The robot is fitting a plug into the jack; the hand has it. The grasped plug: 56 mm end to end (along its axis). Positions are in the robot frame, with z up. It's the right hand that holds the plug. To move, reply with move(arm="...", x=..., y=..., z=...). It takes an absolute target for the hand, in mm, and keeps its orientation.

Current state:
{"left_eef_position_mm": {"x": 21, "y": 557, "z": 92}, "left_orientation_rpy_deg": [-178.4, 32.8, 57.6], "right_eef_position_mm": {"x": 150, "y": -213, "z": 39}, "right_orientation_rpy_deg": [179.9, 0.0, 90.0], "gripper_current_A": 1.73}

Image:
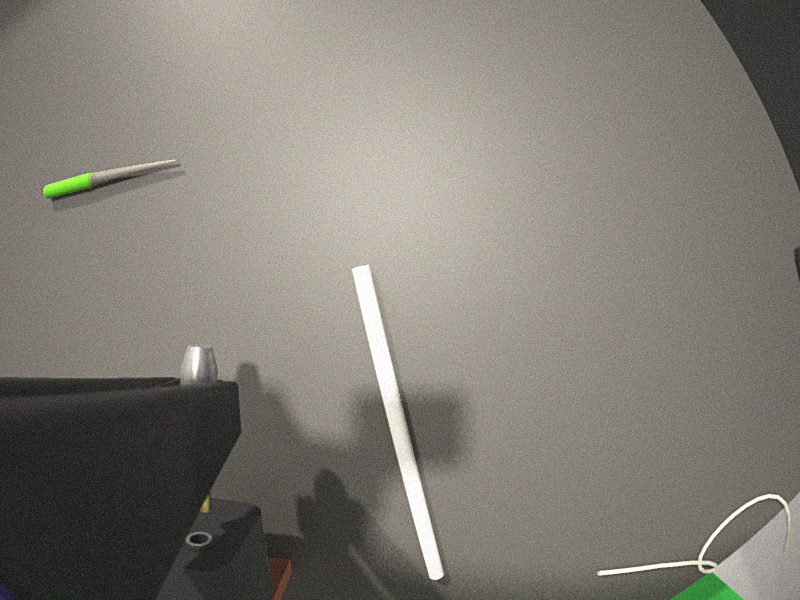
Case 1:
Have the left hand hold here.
move(arm="left", x=21, y=557, z=92)
